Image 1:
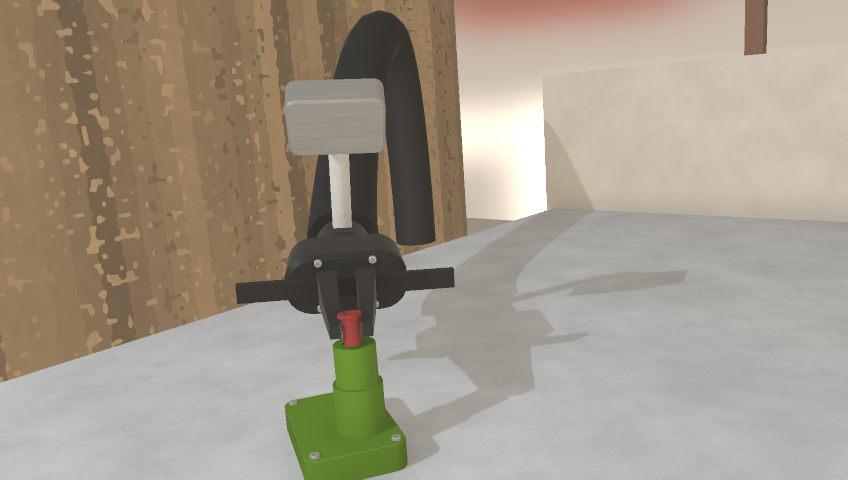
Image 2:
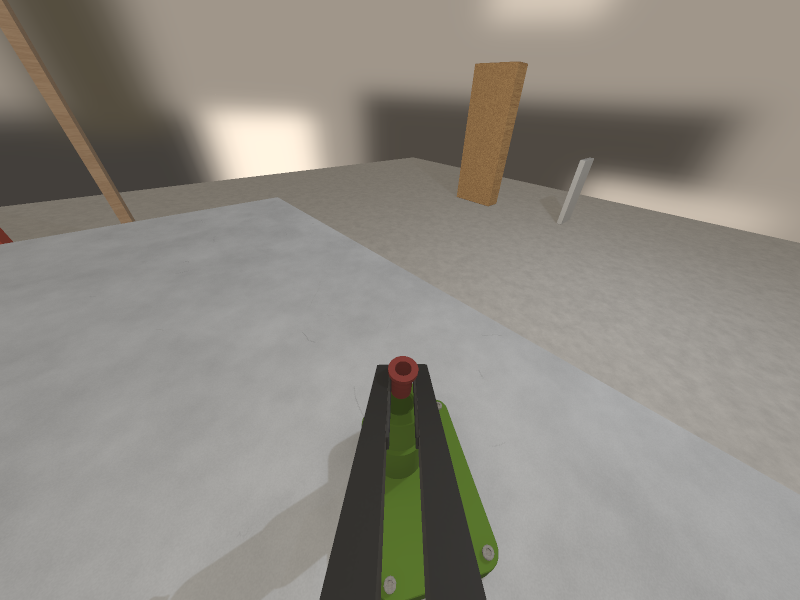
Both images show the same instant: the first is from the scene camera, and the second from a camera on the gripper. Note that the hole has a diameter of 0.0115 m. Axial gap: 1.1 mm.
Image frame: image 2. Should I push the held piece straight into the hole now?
No. Swing the held piece's top 2 degrees left and 5 degrees away from the camera, pivoting on its leading end. Move the held piece 5.4 mm toward the camera. Then push it straight in.

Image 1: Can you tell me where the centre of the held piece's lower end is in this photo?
[353, 344]

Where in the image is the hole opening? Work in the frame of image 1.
[354, 342]

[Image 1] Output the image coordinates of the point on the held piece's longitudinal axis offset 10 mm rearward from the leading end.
[350, 325]

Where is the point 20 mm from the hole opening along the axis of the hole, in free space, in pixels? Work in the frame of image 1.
[350, 306]

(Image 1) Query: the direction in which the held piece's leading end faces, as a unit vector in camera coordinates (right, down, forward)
[0.12, 0.99, 0.11]

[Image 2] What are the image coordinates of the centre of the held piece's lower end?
[401, 389]

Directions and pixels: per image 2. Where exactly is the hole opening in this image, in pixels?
[399, 401]

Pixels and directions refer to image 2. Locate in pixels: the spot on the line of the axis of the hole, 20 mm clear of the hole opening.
[400, 372]

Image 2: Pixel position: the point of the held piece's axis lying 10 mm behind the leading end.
[402, 377]

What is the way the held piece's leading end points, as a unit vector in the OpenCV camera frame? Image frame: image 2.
[-0.08, 0.75, 0.66]

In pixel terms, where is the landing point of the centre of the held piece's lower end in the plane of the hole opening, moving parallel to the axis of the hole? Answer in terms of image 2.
[400, 390]

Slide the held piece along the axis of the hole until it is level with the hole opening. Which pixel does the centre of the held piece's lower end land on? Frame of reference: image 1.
[353, 346]

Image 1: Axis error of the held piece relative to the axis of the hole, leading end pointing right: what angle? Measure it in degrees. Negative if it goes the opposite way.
2
